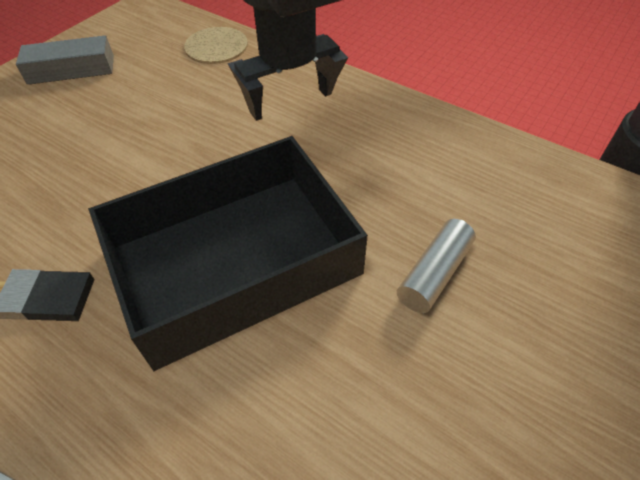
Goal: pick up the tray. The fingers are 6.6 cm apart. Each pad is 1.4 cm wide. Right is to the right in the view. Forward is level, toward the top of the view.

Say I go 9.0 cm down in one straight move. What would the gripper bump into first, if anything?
The tray
